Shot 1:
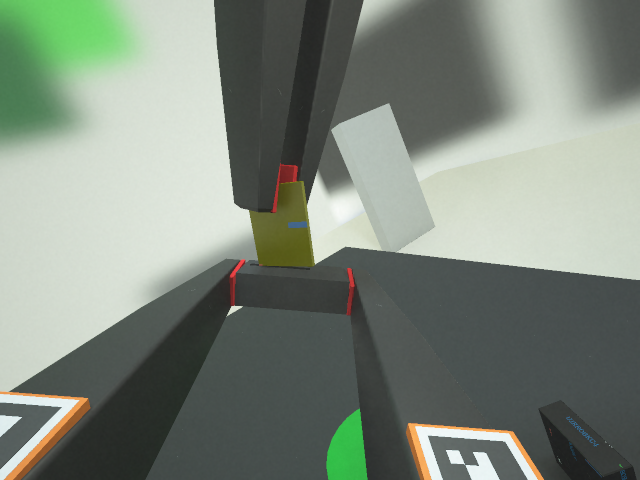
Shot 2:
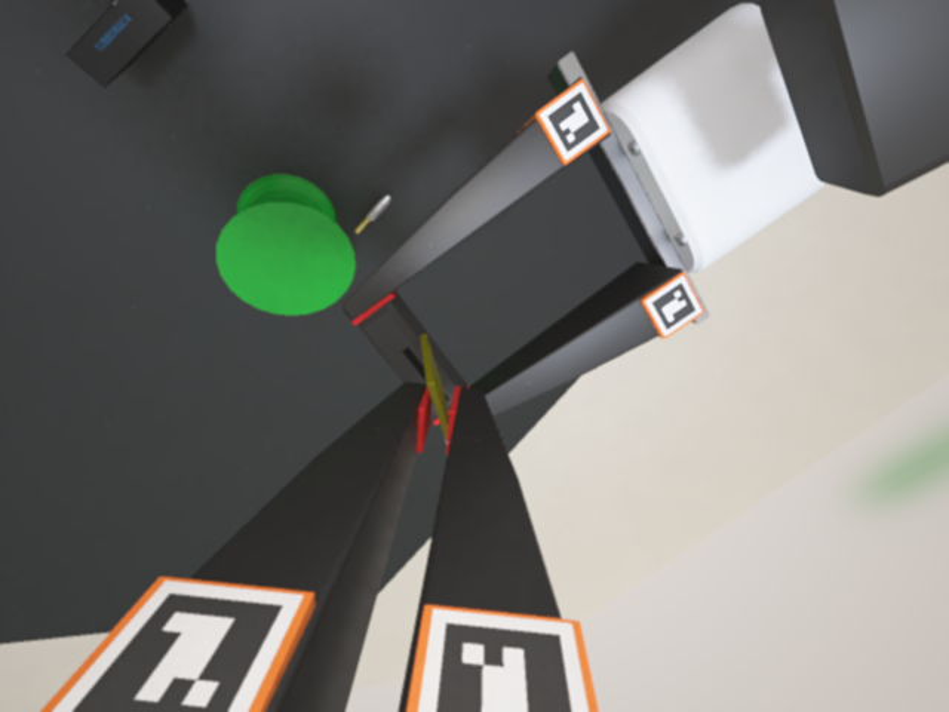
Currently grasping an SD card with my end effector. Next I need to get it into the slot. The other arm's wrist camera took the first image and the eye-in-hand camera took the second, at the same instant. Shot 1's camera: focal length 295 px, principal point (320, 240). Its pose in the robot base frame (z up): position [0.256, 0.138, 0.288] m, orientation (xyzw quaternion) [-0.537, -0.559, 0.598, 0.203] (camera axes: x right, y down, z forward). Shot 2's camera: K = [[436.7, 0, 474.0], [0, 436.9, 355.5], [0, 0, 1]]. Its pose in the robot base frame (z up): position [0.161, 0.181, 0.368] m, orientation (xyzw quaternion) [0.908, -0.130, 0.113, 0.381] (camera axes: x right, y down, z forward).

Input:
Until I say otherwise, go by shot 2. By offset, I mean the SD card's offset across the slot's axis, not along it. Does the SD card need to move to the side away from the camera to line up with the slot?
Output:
Yes
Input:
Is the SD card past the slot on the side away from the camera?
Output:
No
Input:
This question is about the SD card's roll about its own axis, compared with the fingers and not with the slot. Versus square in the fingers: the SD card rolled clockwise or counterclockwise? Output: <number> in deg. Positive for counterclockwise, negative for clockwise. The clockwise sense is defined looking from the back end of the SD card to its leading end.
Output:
18.1
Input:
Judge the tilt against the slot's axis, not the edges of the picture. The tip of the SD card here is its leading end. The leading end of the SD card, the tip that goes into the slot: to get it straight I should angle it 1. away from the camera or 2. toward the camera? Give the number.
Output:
1
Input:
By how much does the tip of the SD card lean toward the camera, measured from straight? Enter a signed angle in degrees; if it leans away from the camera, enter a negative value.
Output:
3.8°
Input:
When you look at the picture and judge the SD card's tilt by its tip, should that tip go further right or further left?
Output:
The tip should go further right.
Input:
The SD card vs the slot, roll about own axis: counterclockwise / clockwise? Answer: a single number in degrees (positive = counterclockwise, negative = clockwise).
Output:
-21.2
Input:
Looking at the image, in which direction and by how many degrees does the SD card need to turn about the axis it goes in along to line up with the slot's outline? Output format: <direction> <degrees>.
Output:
counterclockwise 21.2
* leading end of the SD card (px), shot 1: (286, 265)
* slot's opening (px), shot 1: (280, 266)
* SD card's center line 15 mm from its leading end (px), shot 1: (280, 228)
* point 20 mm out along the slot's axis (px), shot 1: (283, 218)
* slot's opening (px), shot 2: (426, 375)
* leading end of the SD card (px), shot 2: (432, 363)
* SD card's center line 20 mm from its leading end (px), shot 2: (437, 395)
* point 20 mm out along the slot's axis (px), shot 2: (418, 401)
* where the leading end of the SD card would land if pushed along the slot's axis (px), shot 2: (433, 361)
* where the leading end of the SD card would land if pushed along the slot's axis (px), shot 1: (285, 270)
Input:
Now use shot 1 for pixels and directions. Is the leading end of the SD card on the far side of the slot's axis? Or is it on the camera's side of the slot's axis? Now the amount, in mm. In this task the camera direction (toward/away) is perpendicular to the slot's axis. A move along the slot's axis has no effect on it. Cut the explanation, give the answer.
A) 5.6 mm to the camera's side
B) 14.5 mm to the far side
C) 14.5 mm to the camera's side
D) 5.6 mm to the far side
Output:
A
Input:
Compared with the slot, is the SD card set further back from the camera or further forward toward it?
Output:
Further forward
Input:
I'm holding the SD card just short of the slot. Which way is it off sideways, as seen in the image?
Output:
Right.
